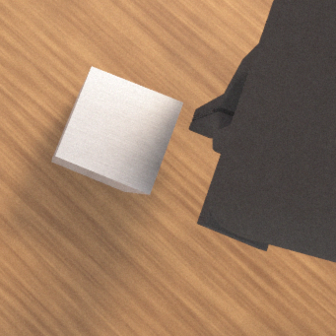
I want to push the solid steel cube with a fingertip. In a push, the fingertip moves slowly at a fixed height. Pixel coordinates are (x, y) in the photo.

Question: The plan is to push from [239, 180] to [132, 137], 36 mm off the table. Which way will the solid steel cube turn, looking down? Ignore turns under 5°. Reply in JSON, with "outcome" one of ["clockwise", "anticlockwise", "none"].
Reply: {"outcome": "none"}
